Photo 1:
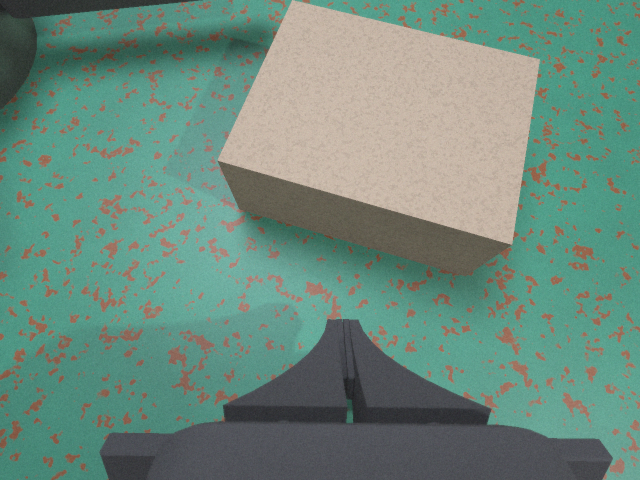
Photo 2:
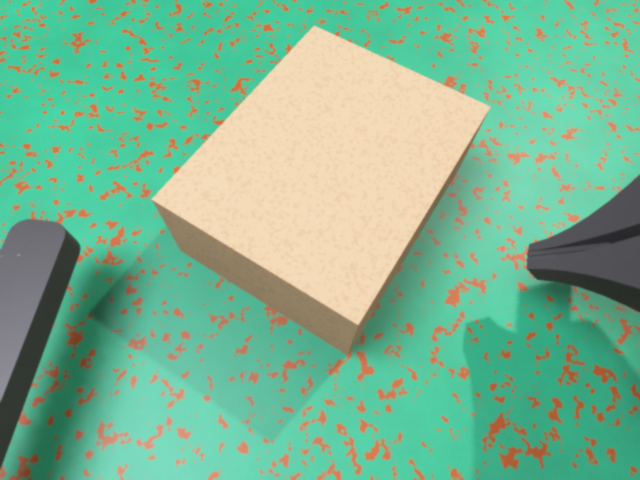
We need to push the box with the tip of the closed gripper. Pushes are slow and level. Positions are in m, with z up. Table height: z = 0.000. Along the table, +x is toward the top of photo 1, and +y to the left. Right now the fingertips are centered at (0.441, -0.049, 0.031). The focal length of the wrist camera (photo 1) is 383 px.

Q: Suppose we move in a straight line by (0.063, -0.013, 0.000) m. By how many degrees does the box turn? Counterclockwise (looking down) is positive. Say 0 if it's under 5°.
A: 0

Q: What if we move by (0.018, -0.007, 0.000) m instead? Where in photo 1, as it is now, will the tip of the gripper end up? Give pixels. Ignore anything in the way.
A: (357, 282)

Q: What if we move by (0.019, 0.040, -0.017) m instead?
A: (249, 289)

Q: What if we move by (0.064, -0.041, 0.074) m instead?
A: (511, 49)
